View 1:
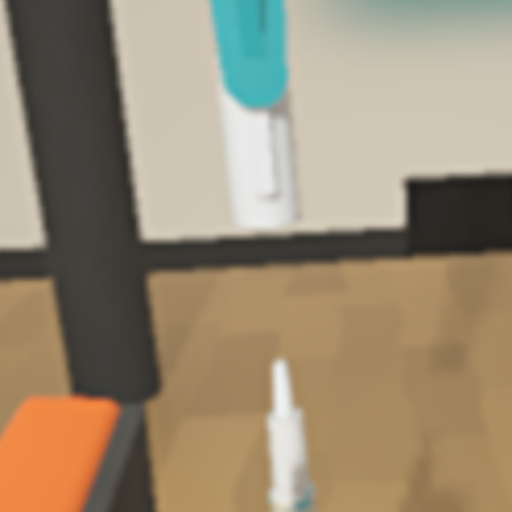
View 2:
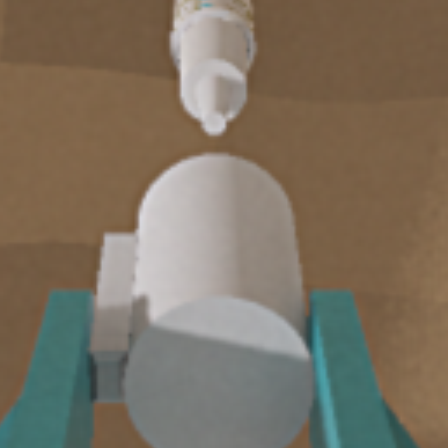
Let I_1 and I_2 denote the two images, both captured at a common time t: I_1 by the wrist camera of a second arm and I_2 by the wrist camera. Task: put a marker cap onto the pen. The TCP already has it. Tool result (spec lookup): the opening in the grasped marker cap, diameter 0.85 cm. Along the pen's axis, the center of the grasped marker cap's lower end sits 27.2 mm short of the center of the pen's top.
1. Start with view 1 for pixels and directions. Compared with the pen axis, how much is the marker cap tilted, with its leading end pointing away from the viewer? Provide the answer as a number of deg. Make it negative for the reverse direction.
0

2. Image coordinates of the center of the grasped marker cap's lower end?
(267, 221)

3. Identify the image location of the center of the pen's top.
(280, 363)

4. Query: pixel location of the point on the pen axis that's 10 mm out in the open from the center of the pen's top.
(275, 312)

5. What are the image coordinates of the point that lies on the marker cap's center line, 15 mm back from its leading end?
(258, 136)

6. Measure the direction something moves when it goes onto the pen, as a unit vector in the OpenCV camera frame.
[0.05, 0.93, 0.37]

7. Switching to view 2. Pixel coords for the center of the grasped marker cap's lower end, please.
(216, 227)

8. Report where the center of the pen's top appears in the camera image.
(214, 123)

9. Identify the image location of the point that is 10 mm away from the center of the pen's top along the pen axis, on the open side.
(214, 157)

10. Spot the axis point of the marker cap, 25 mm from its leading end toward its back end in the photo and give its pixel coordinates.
(218, 358)

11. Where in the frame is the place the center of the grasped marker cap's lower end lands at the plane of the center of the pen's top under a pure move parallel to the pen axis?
(214, 124)

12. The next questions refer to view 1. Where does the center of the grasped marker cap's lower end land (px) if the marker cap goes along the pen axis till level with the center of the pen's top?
(280, 363)

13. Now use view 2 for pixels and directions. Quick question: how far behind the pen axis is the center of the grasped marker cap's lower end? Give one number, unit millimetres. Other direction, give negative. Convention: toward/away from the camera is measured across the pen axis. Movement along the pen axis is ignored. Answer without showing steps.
0.1
